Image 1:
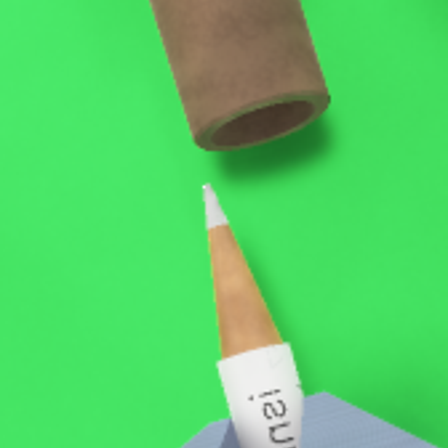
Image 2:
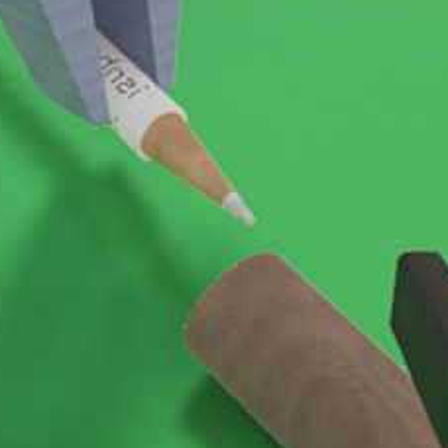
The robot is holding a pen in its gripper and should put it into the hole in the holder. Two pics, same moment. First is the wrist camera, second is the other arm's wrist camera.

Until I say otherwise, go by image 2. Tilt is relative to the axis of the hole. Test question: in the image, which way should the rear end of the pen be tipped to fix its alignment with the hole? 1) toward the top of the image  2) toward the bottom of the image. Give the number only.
2
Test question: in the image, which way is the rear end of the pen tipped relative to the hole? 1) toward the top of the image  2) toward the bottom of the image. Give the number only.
1
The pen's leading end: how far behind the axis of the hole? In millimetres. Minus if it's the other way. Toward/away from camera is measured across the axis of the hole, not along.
0.5
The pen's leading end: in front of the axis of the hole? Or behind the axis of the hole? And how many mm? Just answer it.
0.5 mm behind
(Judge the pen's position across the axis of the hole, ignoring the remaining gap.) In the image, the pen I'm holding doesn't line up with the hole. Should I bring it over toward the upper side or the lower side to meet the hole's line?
lower
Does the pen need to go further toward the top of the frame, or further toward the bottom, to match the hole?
Further toward the bottom
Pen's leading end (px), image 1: (206, 185)
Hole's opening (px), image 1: (263, 124)
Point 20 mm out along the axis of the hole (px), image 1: (307, 265)
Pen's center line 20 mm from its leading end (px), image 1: (247, 331)
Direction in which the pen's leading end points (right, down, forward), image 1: [-0.26, -0.96, -0.02]
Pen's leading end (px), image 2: (253, 223)
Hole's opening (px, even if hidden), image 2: (233, 302)
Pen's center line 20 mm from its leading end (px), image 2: (173, 145)
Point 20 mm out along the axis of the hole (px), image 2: (149, 222)
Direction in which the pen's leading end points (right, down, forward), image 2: [0.61, 0.68, -0.41]
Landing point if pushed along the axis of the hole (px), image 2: (283, 250)
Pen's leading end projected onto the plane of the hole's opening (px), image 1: (191, 136)
